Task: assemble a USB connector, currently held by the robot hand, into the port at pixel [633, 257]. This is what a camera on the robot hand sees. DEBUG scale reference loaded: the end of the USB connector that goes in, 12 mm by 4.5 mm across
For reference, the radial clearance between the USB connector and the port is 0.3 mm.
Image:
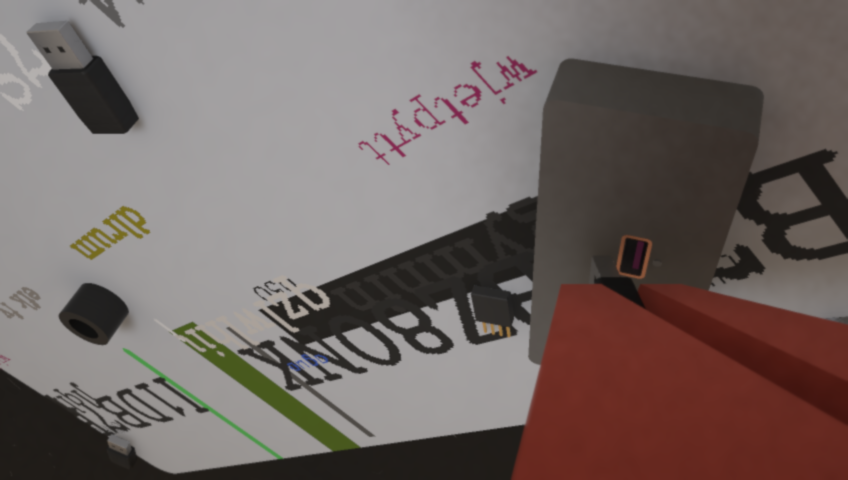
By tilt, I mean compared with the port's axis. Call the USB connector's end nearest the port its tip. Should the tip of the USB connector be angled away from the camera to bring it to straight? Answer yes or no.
no
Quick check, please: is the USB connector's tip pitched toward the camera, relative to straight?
No
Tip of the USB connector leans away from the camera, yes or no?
Yes
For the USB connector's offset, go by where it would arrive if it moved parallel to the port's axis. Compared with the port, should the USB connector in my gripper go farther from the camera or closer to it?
It should go closer to the camera.
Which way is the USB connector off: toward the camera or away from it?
Away from the camera, 3.1 mm.
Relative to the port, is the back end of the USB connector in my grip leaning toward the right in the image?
Yes
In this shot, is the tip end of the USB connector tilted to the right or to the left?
It's tilted to the left.
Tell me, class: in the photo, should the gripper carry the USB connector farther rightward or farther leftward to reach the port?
It should carry it farther rightward.
